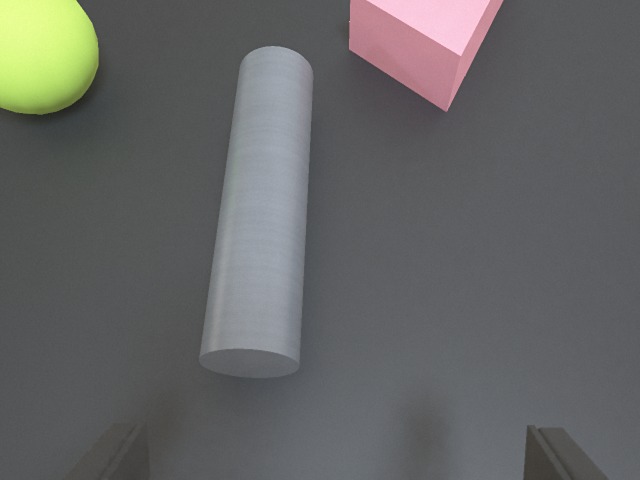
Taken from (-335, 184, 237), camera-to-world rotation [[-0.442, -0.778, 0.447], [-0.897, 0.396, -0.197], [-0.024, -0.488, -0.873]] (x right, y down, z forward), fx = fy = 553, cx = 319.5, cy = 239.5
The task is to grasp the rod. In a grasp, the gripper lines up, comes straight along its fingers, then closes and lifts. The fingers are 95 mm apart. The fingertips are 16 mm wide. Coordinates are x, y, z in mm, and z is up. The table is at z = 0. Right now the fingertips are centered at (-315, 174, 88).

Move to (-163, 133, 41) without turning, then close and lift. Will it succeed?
No.

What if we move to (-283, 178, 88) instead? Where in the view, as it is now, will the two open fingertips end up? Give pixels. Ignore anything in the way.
(99, 344) and (439, 346)

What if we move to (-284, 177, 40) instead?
(154, 390) and (422, 393)

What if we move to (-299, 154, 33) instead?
(233, 404) and (496, 407)

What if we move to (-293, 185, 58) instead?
(122, 413) and (422, 416)

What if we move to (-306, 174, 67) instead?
(160, 428) and (482, 431)
